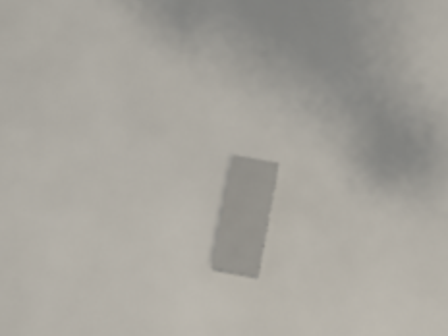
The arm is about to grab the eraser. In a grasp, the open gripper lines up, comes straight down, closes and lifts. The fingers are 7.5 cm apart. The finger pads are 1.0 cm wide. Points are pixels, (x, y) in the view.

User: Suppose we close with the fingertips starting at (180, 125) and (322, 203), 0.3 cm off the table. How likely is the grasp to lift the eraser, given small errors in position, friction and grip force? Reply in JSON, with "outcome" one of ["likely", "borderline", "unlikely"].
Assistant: {"outcome": "borderline"}
